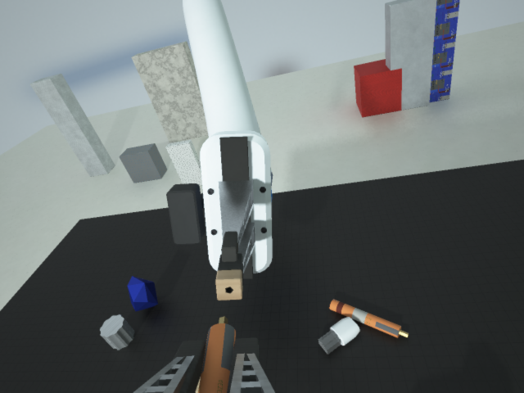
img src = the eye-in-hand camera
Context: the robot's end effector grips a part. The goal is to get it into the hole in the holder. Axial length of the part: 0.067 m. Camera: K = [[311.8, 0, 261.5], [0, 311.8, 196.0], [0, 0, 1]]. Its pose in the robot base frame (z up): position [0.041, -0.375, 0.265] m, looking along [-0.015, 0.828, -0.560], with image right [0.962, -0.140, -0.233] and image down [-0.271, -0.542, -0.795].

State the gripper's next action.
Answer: Shift the part 1.0 mm to the right and 4.5 mm further from the camera. Then push it straight in.
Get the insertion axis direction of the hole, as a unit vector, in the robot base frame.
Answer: [0.05, 0.97, -0.24]
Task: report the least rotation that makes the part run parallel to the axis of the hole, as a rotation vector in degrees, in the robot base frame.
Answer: [0, 0, 0]
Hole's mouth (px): (229, 290)
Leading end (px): (223, 319)
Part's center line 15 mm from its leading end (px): (219, 351)
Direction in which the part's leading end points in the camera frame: [-0.03, -0.35, 0.94]
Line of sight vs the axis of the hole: 37.5 degrees
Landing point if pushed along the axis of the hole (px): (227, 281)
